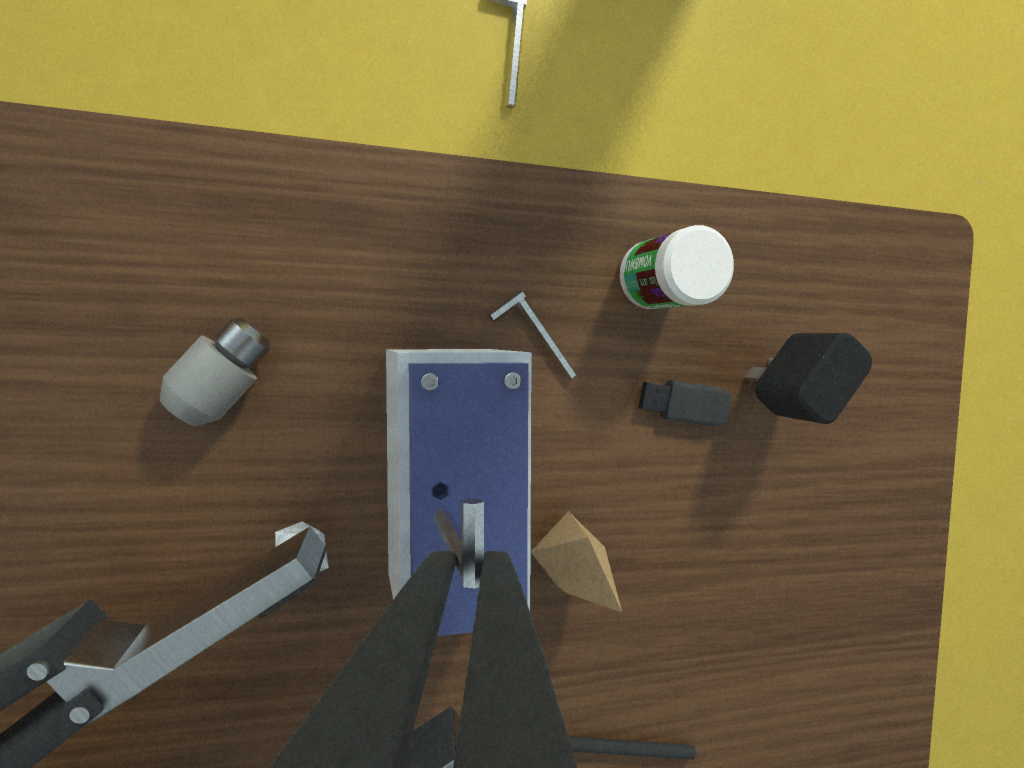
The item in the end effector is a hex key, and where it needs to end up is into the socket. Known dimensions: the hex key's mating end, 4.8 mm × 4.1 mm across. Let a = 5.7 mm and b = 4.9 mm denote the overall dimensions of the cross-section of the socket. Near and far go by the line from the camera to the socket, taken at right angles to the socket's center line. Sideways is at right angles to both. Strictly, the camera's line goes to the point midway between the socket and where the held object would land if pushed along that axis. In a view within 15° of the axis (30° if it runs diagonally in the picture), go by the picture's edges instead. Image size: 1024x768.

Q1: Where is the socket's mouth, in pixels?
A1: (440, 491)
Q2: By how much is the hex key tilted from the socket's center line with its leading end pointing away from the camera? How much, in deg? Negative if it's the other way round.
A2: 0
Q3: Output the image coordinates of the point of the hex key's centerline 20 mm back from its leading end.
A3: (454, 539)
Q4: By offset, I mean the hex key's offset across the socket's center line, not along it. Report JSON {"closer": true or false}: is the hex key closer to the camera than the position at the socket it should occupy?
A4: {"closer": true}
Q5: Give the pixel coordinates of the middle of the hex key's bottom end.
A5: (442, 516)
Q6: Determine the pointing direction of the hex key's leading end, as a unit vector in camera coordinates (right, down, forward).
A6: [-0.25, -0.07, 0.96]
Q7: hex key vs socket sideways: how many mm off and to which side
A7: 3 mm, left
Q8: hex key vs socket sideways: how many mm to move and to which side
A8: 3 mm, right
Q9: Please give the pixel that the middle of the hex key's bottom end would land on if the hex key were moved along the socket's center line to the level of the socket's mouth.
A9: (427, 489)
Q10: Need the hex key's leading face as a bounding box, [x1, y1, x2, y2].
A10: [434, 508, 449, 525]
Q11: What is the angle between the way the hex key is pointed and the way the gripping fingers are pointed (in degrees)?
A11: 15°
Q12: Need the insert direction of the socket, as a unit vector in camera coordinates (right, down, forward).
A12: [-0.25, -0.07, 0.96]
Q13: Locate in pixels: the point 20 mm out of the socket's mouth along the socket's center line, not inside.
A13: (451, 508)
